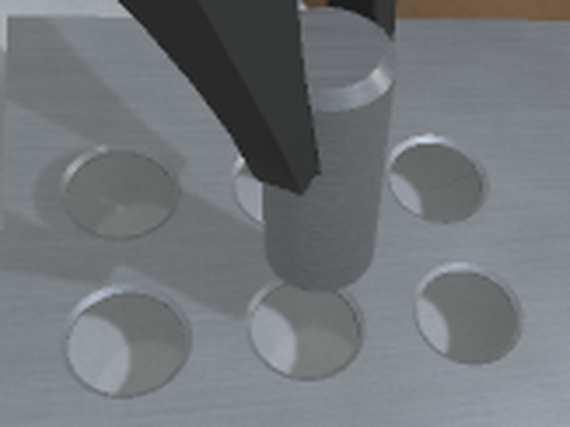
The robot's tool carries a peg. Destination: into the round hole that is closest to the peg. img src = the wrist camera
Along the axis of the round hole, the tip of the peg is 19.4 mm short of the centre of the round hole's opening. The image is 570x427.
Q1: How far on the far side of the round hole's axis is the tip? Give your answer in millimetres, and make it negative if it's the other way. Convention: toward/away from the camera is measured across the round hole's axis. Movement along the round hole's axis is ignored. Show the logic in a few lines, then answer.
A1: Tip at (319, 251), round hole at (306, 325)
Gap along the axis ≈ 19.4 mm
Pushed straight in, it lands at (306, 307)
Its miss has a component of 17.6 px to the far side
Scale that way ≈ 5.09 px/mm
Offset = 17.6 / 5.09 = 3.5 mm
Final answer: 3.5
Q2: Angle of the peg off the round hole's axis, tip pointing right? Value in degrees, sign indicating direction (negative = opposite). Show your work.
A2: Tip at (319, 251)
30 mm back along its center line: (324, 136)
If it were straight, that would be at (346, 141)
The difference has a component of 22.1 px left
At about 7.25 px/mm, that's 22.1 / 7.25 = 3.0 mm
Its upper end leans asin(3.0 / 30) = 6° that way, so its tip points right
Final answer: 6
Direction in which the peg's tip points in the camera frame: [-0.13, 0.57, 0.81]
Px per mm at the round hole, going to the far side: 5.1
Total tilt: 6°
